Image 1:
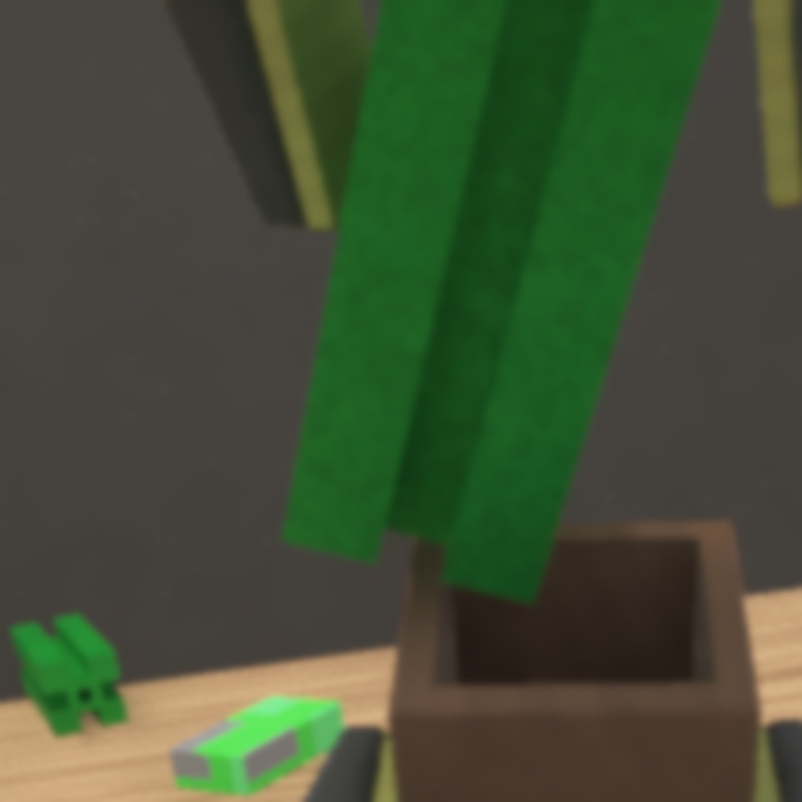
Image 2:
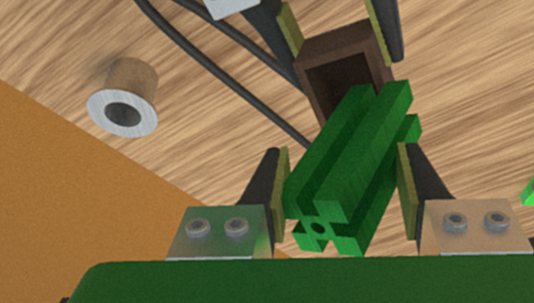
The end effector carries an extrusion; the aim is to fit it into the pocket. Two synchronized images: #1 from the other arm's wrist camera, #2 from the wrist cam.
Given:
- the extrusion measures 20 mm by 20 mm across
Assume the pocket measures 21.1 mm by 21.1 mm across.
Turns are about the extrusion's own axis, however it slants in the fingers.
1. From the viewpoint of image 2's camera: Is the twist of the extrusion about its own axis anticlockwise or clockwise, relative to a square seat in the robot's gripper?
anticlockwise
